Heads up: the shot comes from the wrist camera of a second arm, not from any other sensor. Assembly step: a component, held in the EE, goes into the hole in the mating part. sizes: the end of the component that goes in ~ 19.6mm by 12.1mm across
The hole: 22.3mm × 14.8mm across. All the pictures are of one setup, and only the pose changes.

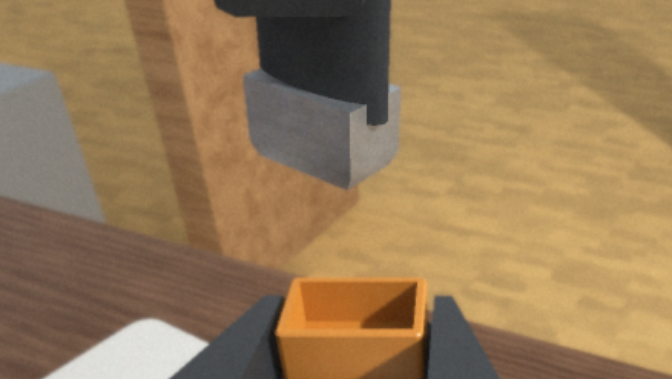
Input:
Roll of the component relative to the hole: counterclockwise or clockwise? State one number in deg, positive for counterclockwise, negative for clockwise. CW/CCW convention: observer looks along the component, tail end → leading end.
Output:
-31
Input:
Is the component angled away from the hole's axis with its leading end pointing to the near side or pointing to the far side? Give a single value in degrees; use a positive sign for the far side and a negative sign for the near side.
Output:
3
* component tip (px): [324, 160]
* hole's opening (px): [353, 304]
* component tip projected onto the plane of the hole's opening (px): [341, 304]
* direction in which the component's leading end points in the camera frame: [-0.07, 0.75, 0.65]

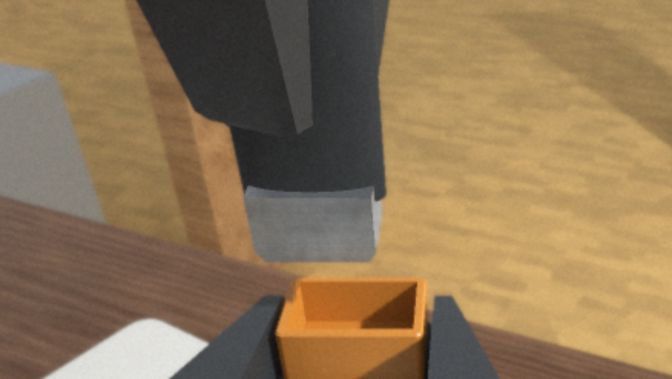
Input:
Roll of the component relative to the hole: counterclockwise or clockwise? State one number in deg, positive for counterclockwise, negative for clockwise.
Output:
0
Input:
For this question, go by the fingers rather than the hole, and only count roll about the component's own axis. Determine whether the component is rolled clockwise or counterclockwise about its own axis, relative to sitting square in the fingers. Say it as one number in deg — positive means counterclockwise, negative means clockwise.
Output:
27
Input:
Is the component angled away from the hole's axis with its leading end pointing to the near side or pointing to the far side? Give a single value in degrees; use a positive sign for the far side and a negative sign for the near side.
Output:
4
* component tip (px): [322, 243]
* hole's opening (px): [353, 304]
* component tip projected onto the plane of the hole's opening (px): [330, 305]
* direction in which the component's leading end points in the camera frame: [0.01, 0.74, 0.68]
